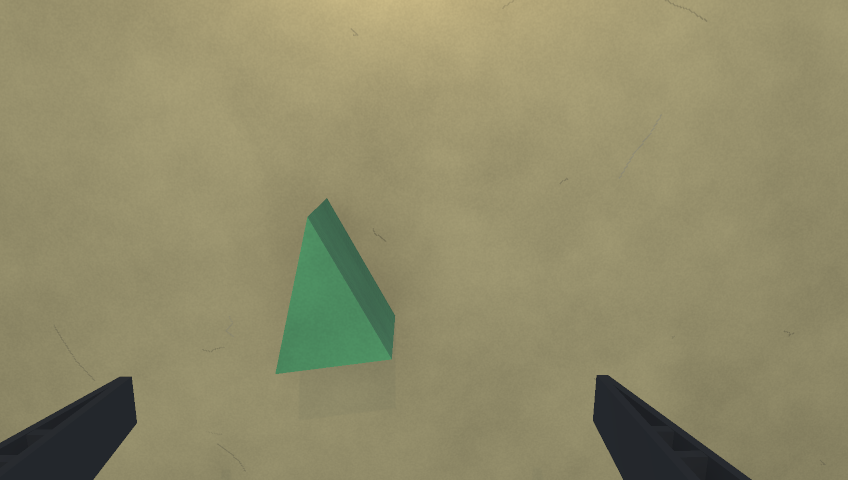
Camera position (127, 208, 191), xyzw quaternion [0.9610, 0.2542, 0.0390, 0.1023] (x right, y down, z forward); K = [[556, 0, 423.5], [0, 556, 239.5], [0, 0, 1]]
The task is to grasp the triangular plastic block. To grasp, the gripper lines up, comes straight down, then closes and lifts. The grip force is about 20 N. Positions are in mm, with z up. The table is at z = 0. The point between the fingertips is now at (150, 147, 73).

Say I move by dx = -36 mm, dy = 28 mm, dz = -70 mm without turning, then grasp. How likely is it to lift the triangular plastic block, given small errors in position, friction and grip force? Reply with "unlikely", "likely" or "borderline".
borderline

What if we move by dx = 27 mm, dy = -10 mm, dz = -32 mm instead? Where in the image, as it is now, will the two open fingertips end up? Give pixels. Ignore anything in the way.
(259, 413) and (615, 412)

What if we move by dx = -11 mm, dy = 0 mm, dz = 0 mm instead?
(88, 377) and (554, 376)
